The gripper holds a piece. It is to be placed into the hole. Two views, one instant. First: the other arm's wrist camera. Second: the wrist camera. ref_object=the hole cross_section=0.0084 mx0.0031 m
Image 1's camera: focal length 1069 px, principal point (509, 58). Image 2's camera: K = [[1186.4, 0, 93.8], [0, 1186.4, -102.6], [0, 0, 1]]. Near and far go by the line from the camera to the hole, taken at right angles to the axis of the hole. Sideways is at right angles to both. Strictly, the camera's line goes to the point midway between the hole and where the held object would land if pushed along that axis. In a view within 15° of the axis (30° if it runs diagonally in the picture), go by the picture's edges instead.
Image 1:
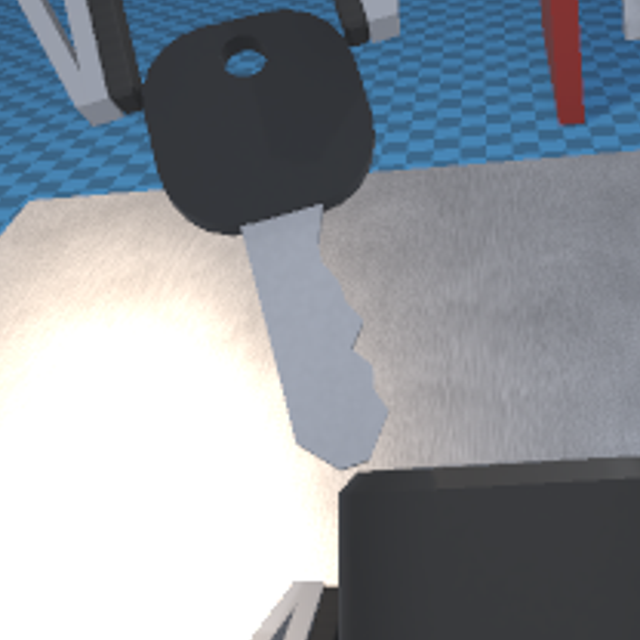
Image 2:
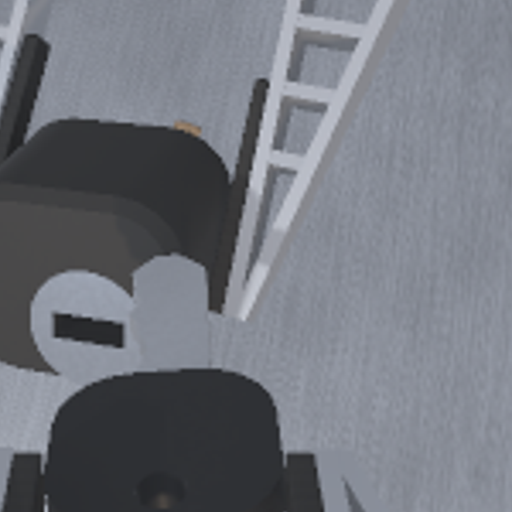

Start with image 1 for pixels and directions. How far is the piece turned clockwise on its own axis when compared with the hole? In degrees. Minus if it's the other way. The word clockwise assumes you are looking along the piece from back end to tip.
-4.8
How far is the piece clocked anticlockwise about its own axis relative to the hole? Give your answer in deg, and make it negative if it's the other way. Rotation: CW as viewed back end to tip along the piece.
4.8
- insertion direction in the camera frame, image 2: [0.34, -0.18, 0.92]
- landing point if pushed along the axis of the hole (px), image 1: (355, 472)
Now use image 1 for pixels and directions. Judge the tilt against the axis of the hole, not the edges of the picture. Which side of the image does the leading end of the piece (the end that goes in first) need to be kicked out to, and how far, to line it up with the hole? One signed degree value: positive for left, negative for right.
15.9°
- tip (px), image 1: (355, 465)
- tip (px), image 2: (168, 265)
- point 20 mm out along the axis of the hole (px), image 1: (465, 235)
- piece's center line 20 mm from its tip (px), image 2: (166, 382)
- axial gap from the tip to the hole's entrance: 0.5 mm
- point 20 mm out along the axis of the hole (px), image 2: (13, 439)
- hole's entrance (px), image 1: (474, 465)
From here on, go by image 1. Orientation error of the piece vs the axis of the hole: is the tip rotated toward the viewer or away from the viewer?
toward
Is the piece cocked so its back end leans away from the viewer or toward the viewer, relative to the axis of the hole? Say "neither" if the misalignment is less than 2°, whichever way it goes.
away
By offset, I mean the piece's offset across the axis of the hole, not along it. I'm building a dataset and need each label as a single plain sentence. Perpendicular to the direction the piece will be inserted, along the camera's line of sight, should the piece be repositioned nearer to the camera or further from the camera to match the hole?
It should be repositioned further from the camera.
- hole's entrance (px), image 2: (88, 330)
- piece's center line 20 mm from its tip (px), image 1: (290, 226)
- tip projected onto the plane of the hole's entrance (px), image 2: (170, 263)
